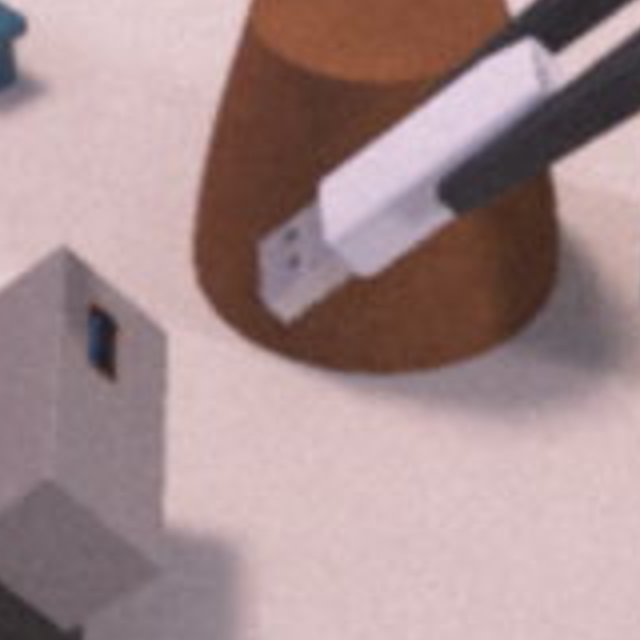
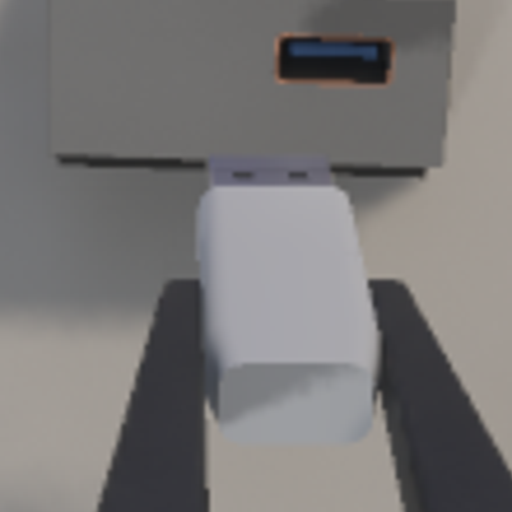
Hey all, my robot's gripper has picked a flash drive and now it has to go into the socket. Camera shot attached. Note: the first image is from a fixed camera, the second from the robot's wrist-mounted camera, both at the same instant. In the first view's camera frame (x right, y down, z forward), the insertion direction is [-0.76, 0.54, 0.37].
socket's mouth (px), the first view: [102, 341]
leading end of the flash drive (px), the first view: [271, 283]
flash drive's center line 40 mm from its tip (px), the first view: [514, 105]
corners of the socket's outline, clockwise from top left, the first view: [91, 299], [117, 321], [114, 384], [87, 362]
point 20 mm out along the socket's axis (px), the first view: [216, 263]
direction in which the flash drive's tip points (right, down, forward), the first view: [-0.74, 0.57, 0.35]
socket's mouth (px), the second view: [334, 60]
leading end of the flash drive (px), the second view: [267, 175]
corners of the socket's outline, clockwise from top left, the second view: [278, 36], [391, 40], [388, 83], [276, 79]
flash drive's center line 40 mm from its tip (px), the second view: [291, 367]
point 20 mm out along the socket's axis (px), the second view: [343, 128]
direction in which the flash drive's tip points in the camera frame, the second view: [0.00, -0.34, 0.94]
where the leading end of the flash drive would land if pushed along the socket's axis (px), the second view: [264, 77]
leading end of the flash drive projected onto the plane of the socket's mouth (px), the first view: [113, 390]

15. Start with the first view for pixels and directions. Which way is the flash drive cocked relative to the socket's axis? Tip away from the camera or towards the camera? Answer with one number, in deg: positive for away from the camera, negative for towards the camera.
-1

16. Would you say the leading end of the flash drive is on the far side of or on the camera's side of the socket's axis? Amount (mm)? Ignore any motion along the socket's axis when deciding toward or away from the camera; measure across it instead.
camera's side, 5 mm

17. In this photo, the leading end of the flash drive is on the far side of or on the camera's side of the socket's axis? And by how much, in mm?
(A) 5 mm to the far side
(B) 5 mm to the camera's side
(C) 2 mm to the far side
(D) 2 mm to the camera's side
B

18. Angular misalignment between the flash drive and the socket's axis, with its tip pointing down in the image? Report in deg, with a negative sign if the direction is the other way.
2

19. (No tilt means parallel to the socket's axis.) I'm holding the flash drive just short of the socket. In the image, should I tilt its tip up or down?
Up
